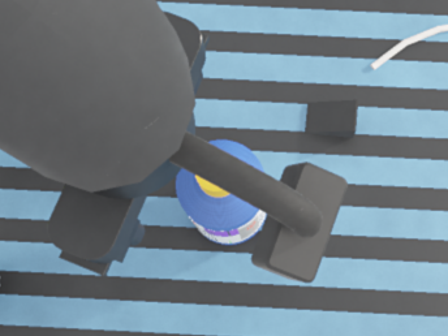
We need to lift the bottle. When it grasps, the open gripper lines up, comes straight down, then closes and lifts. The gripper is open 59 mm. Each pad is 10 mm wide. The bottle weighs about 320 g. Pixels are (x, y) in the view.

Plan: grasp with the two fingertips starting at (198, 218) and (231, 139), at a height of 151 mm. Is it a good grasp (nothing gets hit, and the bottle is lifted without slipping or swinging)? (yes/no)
yes
